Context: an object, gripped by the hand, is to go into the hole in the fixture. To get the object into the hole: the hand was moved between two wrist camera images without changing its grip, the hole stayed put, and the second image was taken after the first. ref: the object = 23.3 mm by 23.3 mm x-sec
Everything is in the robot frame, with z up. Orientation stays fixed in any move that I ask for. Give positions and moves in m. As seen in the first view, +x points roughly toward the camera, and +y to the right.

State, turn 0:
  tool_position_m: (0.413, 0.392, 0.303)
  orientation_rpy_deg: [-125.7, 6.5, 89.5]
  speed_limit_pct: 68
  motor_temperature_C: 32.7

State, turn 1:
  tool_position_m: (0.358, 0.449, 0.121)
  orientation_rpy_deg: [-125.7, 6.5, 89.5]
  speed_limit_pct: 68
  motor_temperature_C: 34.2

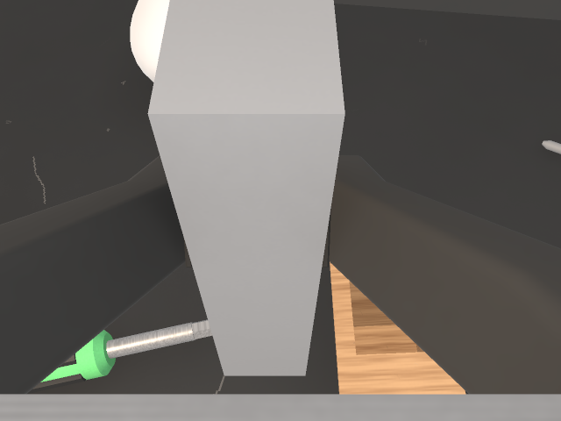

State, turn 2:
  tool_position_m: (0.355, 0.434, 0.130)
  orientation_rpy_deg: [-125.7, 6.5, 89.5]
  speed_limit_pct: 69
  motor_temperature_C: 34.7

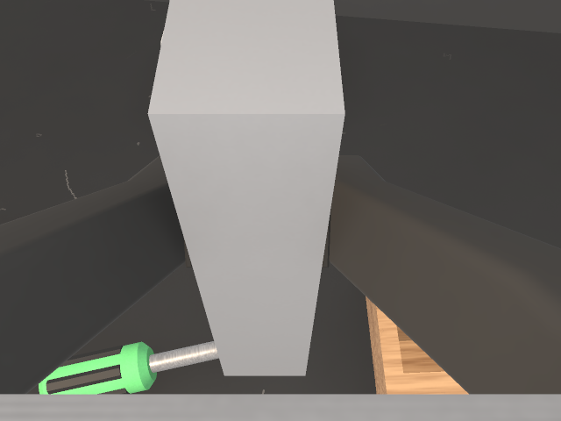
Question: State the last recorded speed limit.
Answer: 69%
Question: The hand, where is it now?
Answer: (0.355, 0.434, 0.130)
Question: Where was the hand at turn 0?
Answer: (0.413, 0.392, 0.303)
